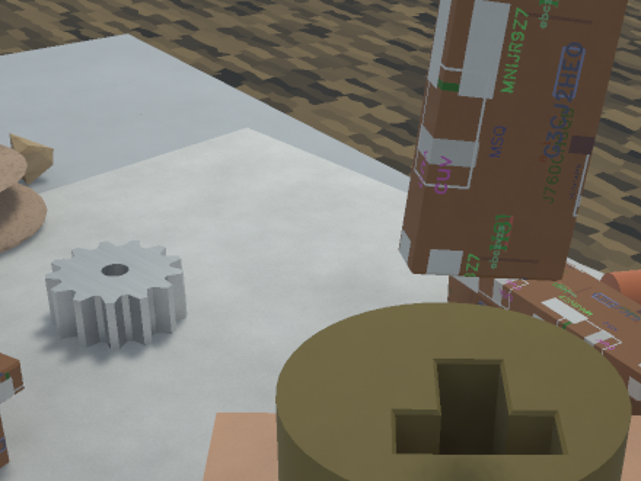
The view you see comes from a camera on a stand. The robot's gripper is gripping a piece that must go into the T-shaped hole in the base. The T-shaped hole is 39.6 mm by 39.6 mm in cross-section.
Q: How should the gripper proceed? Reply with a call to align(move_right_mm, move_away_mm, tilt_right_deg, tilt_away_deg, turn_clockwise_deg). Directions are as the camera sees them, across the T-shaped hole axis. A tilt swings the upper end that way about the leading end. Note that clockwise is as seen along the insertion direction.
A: align(4.8, 0.6, -7, -6, 12)
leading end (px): (464, 247)
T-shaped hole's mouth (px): (474, 403)
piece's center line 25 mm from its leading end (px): (485, 142)
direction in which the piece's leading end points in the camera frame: [-0.17, 0.88, 0.44]
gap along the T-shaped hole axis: 43.4 mm
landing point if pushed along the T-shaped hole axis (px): (454, 403)
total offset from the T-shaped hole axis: 4.9 mm
